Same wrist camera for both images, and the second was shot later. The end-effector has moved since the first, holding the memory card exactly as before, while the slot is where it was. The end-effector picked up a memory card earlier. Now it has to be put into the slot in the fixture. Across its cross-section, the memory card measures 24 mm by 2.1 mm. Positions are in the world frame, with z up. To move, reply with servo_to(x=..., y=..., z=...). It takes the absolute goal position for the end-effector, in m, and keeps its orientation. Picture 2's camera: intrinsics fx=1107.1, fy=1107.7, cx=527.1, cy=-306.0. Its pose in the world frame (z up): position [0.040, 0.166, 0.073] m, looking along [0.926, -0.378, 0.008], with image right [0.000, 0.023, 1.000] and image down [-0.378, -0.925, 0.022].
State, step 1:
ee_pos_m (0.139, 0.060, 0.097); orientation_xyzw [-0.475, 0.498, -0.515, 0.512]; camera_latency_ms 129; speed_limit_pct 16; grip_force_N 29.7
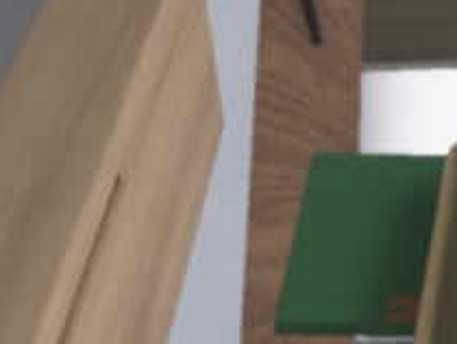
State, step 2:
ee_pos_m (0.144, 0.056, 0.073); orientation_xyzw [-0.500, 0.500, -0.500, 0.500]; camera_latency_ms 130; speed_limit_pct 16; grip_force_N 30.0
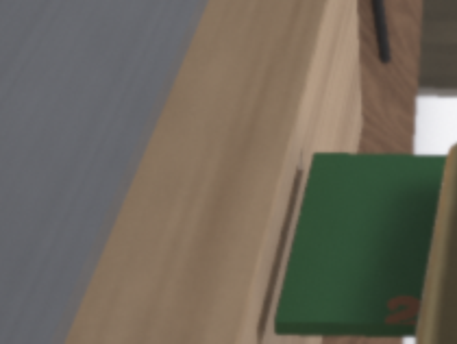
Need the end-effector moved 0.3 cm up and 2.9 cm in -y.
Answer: servo_to(x=0.144, y=0.027, z=0.076)

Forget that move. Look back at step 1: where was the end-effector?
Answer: (0.139, 0.060, 0.097)
